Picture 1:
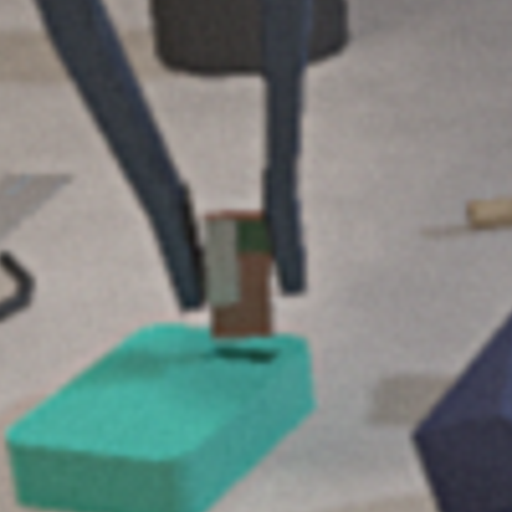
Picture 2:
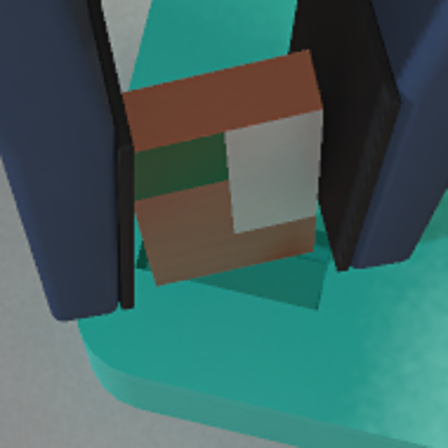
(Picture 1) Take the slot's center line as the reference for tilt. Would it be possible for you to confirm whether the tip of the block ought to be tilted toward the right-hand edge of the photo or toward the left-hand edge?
It ought to be tilted toward the right-hand edge.
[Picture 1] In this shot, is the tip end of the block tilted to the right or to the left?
It's tilted to the left.
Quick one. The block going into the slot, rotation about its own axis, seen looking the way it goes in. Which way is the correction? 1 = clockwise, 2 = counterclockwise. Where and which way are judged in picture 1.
1
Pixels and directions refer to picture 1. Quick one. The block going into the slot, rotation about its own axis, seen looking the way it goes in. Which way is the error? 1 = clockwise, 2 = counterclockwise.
2
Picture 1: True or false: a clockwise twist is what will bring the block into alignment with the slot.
True
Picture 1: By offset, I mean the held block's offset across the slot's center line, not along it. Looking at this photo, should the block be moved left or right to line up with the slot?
It should be moved left.
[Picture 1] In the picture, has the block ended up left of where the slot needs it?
No
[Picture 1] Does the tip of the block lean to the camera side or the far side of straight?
It leans to the far side, by 2°.
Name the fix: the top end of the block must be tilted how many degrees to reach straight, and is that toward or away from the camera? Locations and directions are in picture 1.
2 degrees away from the camera
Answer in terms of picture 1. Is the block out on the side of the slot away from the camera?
Yes
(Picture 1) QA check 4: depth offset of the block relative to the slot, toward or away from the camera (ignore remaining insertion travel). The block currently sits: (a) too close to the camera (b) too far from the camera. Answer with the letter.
b
